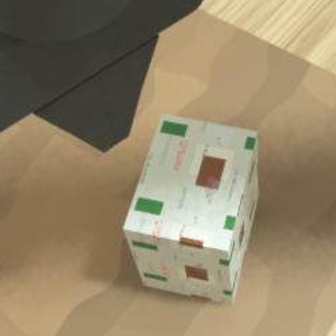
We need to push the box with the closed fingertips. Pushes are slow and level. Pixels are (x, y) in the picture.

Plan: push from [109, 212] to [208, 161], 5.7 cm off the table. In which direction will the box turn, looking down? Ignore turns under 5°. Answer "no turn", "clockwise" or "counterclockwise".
clockwise

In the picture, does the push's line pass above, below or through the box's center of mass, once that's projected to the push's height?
Above it

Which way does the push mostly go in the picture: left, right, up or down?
right
